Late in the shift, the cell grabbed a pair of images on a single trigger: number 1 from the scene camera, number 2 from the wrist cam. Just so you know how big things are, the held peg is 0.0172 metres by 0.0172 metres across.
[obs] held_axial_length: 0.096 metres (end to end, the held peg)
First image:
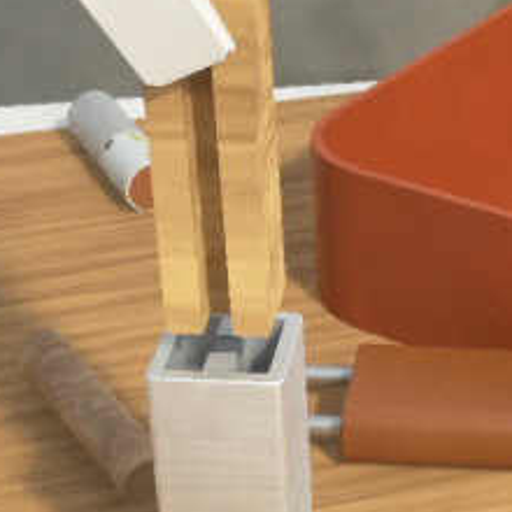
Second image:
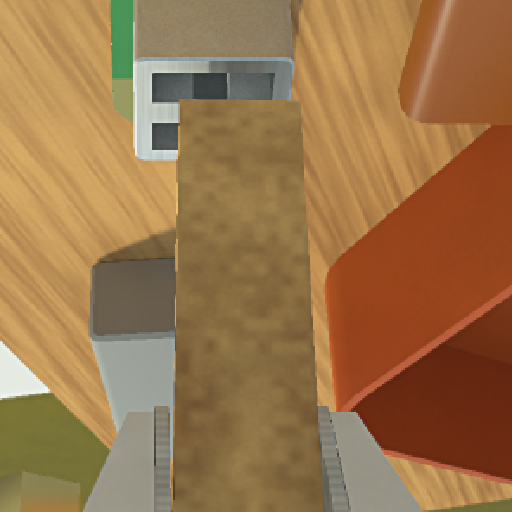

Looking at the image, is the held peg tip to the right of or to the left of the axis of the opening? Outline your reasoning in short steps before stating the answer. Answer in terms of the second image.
Tip at (236, 138), opening at (211, 113)
Gap along the axis ≈ 5.1 mm
Pushed straight in, it lands at (234, 112)
Its miss has a component of 23.7 px right
Scale that way ≈ 6.67 px/mm
Offset = 23.7 / 6.67 = 3.6 mm
Final answer: Right
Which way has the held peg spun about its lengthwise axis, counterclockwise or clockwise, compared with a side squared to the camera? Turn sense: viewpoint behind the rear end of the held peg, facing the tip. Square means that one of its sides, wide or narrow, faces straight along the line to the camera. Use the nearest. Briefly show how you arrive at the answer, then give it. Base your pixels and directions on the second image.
Across its tip, its midline runs from (178, 137) to (294, 140)
Square to the camera, that would run from (178, 140) to (294, 137)
So it's rolled about 4° clockwise
Final answer: Clockwise
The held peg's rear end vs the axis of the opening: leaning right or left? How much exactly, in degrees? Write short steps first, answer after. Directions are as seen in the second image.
Tip at (236, 138)
50 mm back along its center line: (241, 446)
If it were straight, that would be at (251, 446)
The difference has a component of 9.9 px left
At about 7.98 px/mm, that's 9.9 / 7.98 = 1.2 mm
Its rear end leans asin(1.2 / 50) = 1° that way, so its tip points right
Final answer: Left, 1°
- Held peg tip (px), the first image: (227, 307)
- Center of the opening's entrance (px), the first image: (225, 344)
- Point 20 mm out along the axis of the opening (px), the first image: (218, 241)
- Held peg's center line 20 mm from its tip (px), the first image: (219, 205)
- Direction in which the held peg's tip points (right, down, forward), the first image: [-0.02, 0.87, 0.50]
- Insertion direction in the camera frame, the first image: [-0.03, 0.88, 0.47]
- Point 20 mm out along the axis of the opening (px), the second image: (215, 220)
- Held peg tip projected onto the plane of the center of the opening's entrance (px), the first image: (229, 333)
